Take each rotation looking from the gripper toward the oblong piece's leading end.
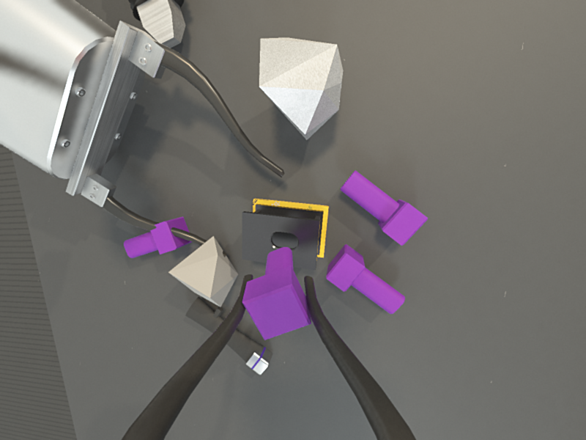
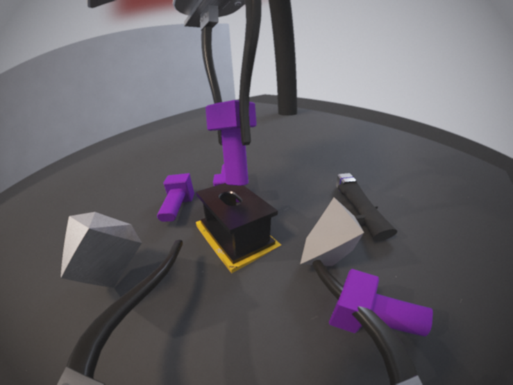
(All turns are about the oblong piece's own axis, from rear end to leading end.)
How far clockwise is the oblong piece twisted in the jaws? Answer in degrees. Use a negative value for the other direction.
-25
